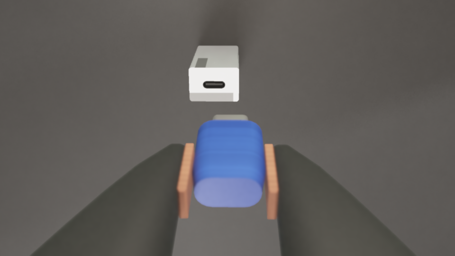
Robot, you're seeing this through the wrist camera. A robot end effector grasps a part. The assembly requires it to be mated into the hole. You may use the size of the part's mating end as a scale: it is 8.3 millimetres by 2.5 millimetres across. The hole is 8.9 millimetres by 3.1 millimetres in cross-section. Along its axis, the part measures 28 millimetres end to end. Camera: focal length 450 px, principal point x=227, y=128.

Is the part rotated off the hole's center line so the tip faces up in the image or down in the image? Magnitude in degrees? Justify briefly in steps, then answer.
Tip at x=230, y=118
20 mm back along its center line: x=228, y=167
If it were straight, that would be at x=229, y=154
The difference has a component of 13.9 px down in the image
At about 4.6 px/mm, that's 13.9 / 4.6 = 3.0 mm
Its rear end leans asin(3.0 / 20) = 9° that way, so its tip points up in the image
Answer: 9 deg up
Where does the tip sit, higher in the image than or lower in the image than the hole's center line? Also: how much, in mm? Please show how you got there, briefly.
Tip at x=230, y=118, hole at x=214, y=84
Gap along the axis ≈ 70.7 mm
Pushed straight in, it lands at x=232, y=54
Its miss has a component of 30.4 px up in the image
Scale that way ≈ 2.52 px/mm
Offset = 30.4 / 2.52 = 12.1 mm
Answer: 12.1 mm higher
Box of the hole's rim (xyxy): [202, 80, 225, 88]
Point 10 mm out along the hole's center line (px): x=212, y=92
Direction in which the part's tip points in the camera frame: [0.02, -0.50, 0.86]
